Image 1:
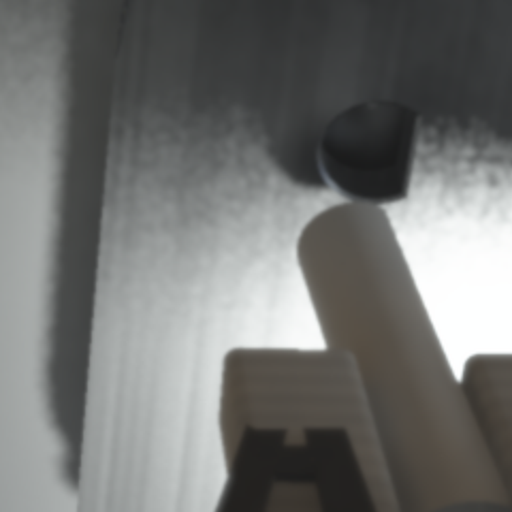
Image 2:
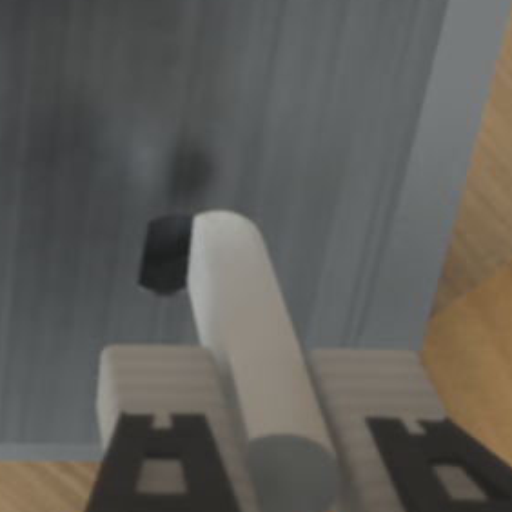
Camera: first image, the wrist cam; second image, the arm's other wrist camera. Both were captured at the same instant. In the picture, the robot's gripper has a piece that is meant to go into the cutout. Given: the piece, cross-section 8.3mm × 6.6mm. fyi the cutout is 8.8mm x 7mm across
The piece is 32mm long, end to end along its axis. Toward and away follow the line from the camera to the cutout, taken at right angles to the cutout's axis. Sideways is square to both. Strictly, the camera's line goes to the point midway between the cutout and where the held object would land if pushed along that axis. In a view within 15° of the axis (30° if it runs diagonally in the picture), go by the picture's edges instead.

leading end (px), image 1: [349, 246]
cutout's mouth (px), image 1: [377, 153]
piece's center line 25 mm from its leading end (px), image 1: [435, 473]
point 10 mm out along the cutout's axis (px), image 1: [391, 218]
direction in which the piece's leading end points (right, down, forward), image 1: [-0.02, -0.48, 0.88]
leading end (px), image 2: [217, 251]
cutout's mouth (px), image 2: [170, 256]
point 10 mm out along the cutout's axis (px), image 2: [197, 317]
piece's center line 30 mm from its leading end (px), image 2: [274, 466]
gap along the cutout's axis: 7 mm
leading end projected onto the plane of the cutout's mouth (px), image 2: [198, 213]
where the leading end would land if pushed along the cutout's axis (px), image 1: [342, 203]
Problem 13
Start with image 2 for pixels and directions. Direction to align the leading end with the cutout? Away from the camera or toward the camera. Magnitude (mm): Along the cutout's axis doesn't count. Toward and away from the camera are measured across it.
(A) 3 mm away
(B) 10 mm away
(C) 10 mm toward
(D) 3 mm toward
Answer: A
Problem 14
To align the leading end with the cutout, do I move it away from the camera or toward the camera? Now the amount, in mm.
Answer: away, 3 mm
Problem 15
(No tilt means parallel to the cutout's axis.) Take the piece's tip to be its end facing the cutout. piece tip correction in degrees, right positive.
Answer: -6
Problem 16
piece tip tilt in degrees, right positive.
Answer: 6
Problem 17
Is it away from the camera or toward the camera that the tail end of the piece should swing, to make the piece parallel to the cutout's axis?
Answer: away
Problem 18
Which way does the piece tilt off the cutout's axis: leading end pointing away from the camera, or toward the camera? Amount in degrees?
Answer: away, 6°
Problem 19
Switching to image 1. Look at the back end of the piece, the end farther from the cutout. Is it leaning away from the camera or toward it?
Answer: Away
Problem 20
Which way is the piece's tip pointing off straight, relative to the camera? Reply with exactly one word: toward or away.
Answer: toward
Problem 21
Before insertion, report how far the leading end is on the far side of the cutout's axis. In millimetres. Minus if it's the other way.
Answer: 4
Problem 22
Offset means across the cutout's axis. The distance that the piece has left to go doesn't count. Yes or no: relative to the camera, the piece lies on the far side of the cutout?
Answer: Yes
